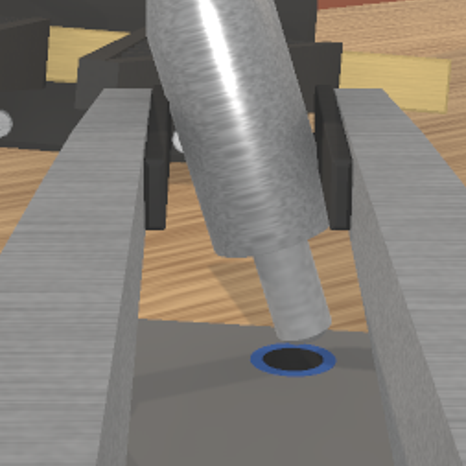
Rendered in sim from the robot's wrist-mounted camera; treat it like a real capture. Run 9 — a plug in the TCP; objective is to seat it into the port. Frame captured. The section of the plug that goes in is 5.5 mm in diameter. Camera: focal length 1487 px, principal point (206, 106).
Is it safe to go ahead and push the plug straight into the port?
Not yet. Tilt the plug's upper end 17 degrees right, pivoting on its bottom. Shift the plug 1 mm left and 1 mm to the near side. Then slide it straight in.
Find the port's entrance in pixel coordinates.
(293, 359)
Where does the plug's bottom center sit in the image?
(306, 336)
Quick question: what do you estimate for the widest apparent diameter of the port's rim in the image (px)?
61
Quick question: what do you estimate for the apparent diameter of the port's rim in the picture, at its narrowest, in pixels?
24
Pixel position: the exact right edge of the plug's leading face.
(325, 331)
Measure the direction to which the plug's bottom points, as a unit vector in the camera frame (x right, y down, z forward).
[0.29, 0.94, 0.20]
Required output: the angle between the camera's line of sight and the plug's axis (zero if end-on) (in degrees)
69
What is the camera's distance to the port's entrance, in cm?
14.6 cm
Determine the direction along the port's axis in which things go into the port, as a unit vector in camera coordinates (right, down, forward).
[0.00, 0.98, 0.22]
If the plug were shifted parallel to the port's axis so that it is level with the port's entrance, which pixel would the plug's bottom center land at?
(306, 354)
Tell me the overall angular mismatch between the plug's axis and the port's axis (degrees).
17
